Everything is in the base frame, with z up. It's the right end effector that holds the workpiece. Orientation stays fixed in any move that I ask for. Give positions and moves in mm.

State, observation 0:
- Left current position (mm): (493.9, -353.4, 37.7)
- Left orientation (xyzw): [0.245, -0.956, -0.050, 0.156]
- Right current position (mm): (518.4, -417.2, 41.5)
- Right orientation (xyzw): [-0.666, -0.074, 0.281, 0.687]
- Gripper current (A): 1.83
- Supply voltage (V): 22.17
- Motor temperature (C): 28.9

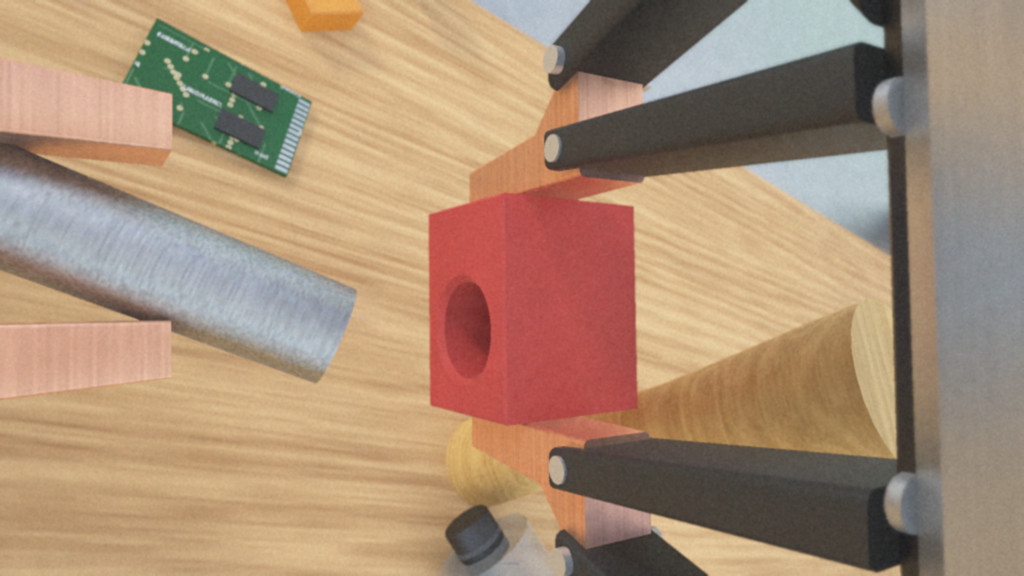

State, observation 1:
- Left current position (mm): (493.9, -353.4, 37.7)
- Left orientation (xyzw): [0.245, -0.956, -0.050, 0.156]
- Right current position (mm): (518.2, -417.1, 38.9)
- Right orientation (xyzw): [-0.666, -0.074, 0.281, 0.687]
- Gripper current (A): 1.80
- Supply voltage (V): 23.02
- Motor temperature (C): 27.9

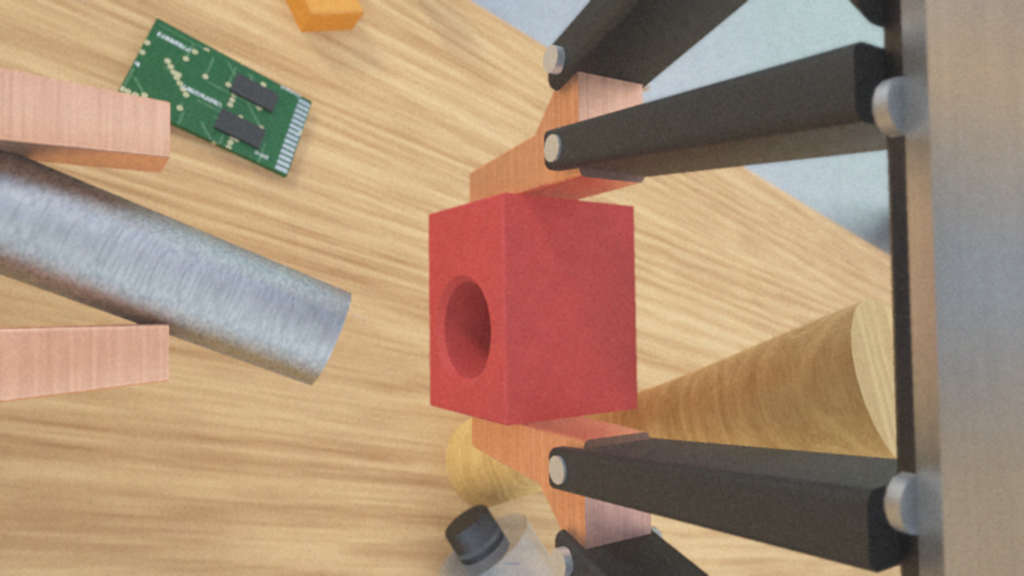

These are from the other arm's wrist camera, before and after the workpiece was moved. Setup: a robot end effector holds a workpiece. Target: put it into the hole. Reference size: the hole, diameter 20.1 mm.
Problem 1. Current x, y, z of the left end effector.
(493.9, -353.4, 37.7)
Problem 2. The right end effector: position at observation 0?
(518.4, -417.2, 41.5)
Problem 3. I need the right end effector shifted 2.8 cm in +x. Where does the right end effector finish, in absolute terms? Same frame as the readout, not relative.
(546.2, -417.1, 38.9)
